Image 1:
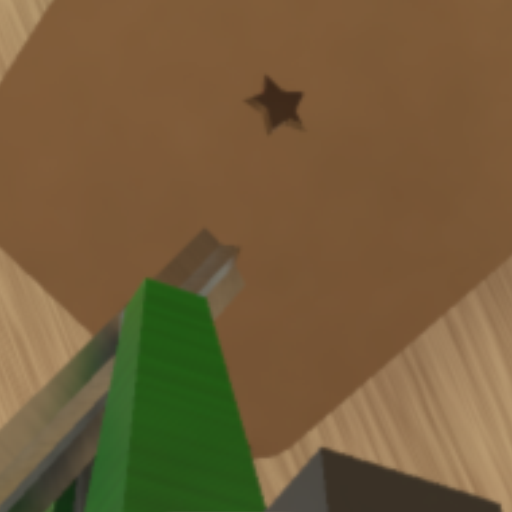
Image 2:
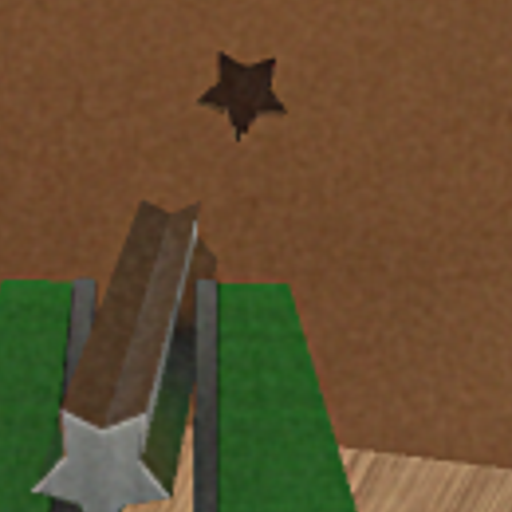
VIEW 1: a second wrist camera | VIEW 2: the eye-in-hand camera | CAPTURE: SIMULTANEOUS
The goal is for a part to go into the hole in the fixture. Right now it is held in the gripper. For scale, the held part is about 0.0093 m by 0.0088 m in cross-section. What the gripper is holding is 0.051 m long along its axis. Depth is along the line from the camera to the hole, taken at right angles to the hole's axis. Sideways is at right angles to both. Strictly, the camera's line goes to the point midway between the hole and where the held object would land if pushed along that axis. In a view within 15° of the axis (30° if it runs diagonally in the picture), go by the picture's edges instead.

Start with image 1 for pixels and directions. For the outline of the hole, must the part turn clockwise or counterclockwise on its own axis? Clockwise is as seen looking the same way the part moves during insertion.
Clockwise
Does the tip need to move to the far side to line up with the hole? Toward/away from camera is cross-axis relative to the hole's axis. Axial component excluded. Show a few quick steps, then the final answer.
Image 1: tip at (218, 259), hole at (276, 106)
Image 2: tip at (170, 241), hole at (243, 93)
Let g be the gap along the axis, d the offset away from image 1's camera, and s the offset to the right in image 1
s ≈ 6.6 mm
In image 1 it looks 20.8 mm out along the axis: 0.59 g + 0.81 d - 0.03 s = 20.8
In image 2 it looks -5.7 mm across the axis (right is positive): -1.0 d + 0.04 s = -5.7
Solving: g = 27.4 mm, d = 6.0 mm
=> No
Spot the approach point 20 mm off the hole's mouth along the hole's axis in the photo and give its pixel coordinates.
(222, 172)
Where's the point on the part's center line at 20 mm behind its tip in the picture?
(137, 345)
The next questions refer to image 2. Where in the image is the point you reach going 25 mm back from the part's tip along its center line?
(143, 332)
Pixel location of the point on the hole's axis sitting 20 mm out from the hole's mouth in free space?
(237, 152)
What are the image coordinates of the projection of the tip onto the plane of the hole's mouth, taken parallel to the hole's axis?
(187, 147)
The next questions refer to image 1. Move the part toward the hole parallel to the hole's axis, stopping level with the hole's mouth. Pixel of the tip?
(292, 158)
